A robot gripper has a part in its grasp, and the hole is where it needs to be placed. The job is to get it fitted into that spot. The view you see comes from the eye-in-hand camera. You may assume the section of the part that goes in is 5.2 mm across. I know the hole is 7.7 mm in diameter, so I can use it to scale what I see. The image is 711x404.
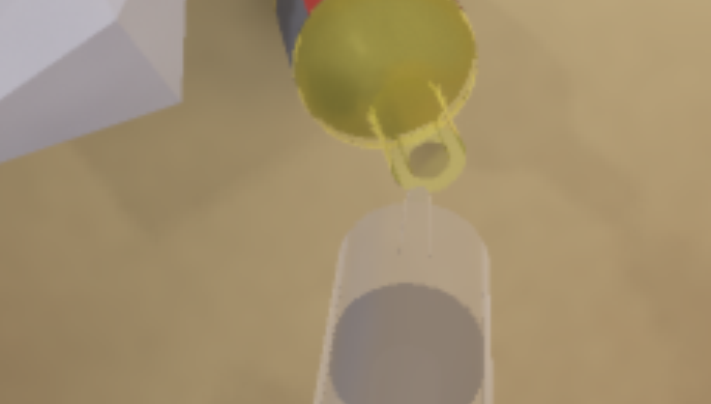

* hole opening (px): (428, 160)
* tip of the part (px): (418, 196)
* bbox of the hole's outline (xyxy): [407, 141, 450, 178]
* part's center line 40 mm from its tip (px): (407, 348)
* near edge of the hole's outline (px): (421, 143)
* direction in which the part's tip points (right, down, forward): [0.00, -0.50, 0.87]
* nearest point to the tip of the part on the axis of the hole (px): (437, 181)
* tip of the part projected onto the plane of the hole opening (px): (410, 175)
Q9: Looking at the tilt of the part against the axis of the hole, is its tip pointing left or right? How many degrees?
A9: right, 13 degrees
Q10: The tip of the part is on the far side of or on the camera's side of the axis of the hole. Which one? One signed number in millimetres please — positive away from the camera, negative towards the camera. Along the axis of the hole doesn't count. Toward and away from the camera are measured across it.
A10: 1.4
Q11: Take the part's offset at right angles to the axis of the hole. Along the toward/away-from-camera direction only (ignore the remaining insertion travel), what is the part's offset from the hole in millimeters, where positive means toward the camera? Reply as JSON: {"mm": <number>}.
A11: {"mm": -1.4}
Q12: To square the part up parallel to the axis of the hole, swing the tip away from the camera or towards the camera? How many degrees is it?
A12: towards, 7 degrees
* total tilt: 15 degrees
